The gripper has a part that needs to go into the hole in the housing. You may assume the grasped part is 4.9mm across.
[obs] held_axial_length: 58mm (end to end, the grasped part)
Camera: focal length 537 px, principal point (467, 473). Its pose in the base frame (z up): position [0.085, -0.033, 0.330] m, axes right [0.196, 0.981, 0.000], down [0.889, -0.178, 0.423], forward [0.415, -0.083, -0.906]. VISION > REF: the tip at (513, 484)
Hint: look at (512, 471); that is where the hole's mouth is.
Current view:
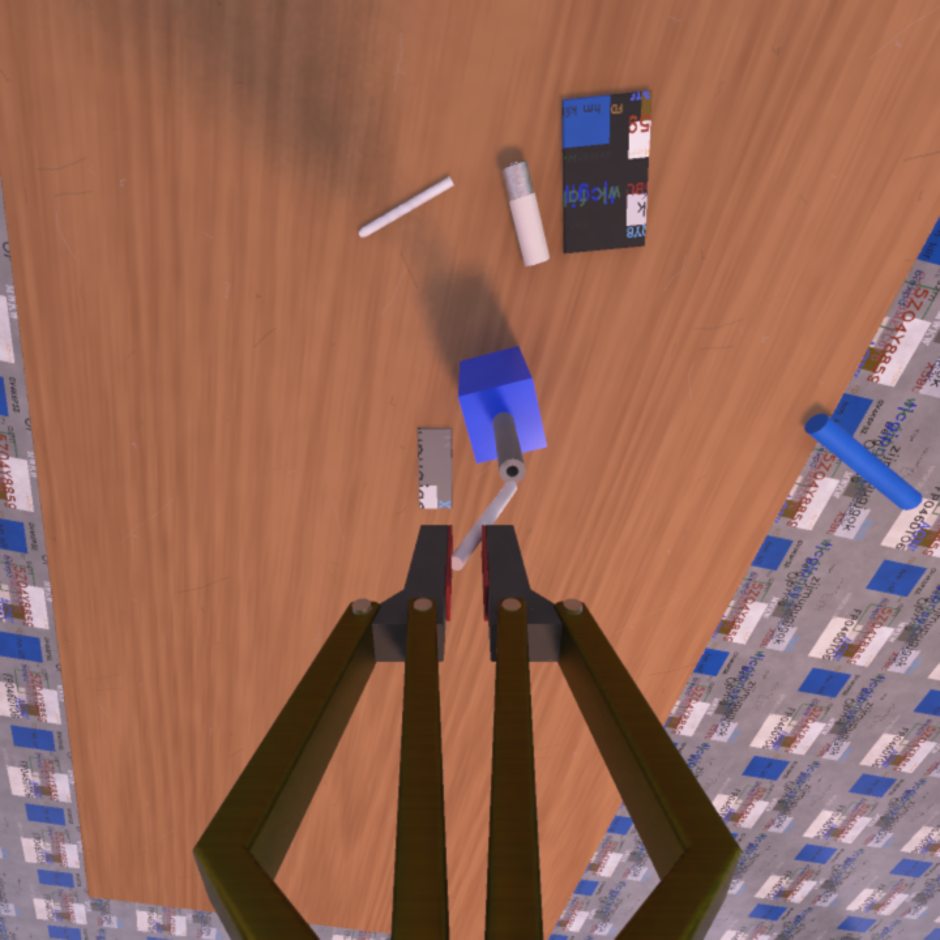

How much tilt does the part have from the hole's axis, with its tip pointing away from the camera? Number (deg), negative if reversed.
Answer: +4
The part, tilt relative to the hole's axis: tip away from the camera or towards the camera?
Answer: away
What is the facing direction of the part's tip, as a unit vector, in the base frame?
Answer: [0.07, 0.36, -0.93]
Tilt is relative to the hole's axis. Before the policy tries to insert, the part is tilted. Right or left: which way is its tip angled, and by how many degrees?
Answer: Right, 21 degrees
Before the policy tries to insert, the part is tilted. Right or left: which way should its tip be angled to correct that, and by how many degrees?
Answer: Left, 21 degrees
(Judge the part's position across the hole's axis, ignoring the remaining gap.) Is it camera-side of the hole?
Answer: No.
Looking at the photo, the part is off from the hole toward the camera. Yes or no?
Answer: No
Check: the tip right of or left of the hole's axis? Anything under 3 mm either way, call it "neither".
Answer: neither
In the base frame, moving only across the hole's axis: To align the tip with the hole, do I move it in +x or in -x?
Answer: -x
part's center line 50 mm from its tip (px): (465, 549)
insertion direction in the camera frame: [0.00, -0.42, 0.91]
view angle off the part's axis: 30 degrees
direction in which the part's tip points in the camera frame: [0.37, -0.39, 0.84]
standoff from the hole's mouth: 9.0 mm
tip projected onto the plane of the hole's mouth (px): (511, 474)
